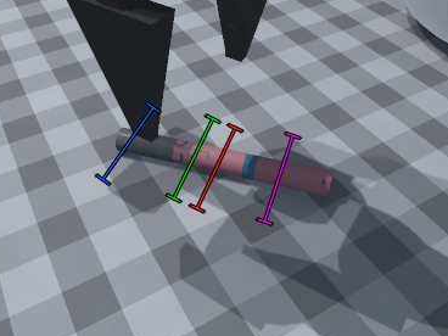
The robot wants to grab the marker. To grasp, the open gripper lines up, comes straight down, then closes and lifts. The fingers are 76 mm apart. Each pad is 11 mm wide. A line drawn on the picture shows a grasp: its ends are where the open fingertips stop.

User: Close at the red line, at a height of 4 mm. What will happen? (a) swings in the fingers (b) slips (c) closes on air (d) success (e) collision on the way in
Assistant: d
